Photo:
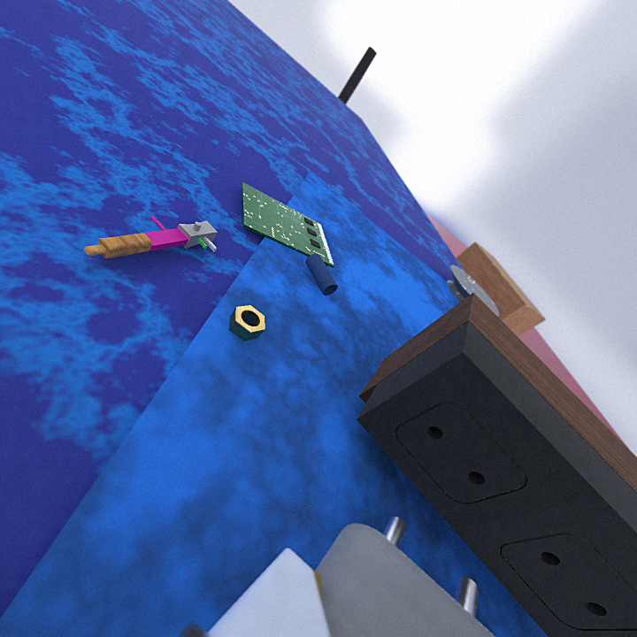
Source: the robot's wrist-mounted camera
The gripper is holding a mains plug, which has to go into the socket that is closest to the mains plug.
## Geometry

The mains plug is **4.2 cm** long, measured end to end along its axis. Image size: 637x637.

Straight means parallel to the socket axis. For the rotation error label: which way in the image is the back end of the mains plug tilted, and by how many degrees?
Left, 5.3°

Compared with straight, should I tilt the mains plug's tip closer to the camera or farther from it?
Closer to the camera.

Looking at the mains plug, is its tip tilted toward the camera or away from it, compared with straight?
away

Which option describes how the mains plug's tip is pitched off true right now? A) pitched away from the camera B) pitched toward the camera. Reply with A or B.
A

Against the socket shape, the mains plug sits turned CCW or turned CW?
CCW

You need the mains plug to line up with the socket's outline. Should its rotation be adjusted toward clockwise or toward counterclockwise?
It should be adjusted toward clockwise.

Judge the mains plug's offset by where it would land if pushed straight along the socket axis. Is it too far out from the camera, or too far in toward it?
Too far out from the camera, 5.4 mm.

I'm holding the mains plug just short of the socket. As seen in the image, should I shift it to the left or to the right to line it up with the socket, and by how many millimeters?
To the right, 2.3 mm
